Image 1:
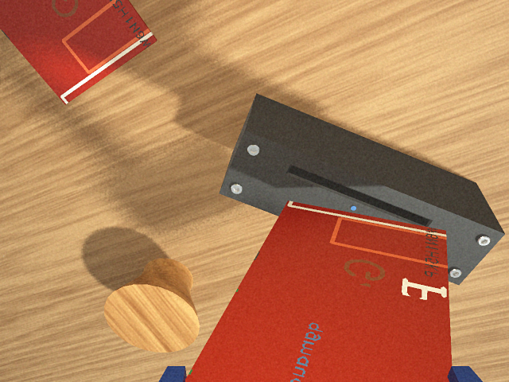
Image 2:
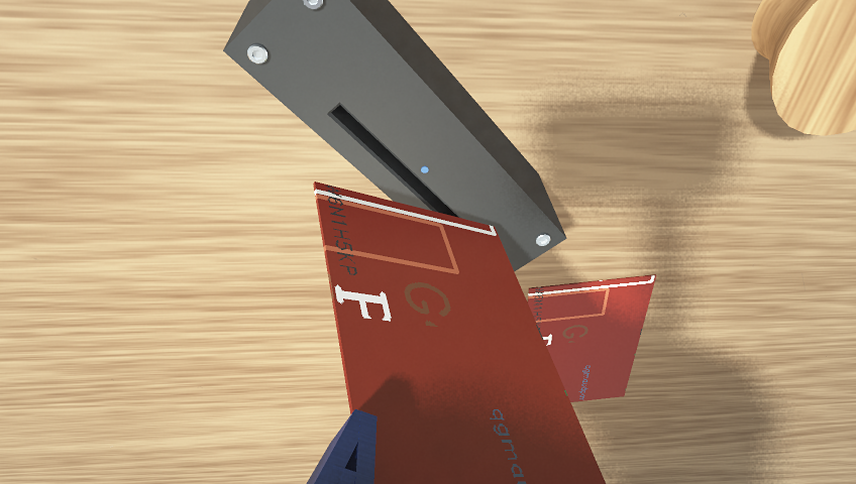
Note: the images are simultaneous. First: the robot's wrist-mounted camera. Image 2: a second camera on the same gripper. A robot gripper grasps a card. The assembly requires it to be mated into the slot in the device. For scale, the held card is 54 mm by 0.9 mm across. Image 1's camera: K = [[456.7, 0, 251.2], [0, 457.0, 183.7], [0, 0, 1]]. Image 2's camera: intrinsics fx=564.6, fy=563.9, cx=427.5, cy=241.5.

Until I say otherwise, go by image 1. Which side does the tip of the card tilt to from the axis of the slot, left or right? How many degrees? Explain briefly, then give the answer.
Tip at (363, 215)
50 mm back along its center line: (337, 312)
If it were straight, that would be at (379, 330)
The difference has a component of 39.0 px left
At about 3.99 px/mm, that's 39.0 / 3.99 = 9.8 mm
Its rear end leans asin(9.8 / 50) = 11° that way, so its tip points right
=> 11° right
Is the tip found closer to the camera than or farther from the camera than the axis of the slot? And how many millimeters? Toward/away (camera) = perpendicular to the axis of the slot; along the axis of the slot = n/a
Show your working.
Image 1: tip at (363, 215), slot at (360, 197)
Image 2: tip at (412, 206), slot at (410, 180)
Let g be the gap along the axis, d the offset away from image 1's camera, and s the offset to the right in image 1
s ≈ 0.1 mm
In image 1 it looks 6.4 mm out along the axis: 0.55 g + 0.83 d = 6.4
In image 2 it looks 6.9 mm out along the axis: 0.55 g - 0.79 d - 0.28 s = 6.9
Solving: g = 12.1 mm, d = -0.3 mm
=> 0.3 mm closer
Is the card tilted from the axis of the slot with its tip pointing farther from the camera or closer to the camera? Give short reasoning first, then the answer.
Tip at (363, 215)
50 mm back along its center line: (337, 312)
If it were straight, that would be at (379, 330)
The difference has a component of 16.9 px closer to the camera
At about 2.76 px/mm, that's 16.9 / 2.76 = 6.1 mm
Its rear end leans asin(6.1 / 50) = 7° that way, so its tip points farther from the camera
=> farther
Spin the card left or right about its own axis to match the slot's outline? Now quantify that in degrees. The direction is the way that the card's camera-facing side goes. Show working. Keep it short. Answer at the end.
Across its tip, its midline runs from (291, 202) to (441, 230)
Matched to the slot, that would run from (297, 180) to (430, 251)
So it's rolled about 21° left
=> 21° right
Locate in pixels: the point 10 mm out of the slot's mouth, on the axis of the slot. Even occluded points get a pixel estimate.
(362, 213)
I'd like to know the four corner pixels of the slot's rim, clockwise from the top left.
(291, 166), (430, 221), (425, 227), (288, 173)
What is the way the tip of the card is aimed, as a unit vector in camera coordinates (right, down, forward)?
[0.33, -0.44, 0.84]
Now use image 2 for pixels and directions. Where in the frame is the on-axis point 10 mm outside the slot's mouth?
(412, 201)
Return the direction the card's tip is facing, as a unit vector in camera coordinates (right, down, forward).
[-0.24, -0.74, 0.63]
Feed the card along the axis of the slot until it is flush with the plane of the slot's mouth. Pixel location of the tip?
(409, 181)
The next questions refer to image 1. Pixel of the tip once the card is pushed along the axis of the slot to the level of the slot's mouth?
(360, 196)
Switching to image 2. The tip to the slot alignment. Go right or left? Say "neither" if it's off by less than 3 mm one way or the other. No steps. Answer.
neither
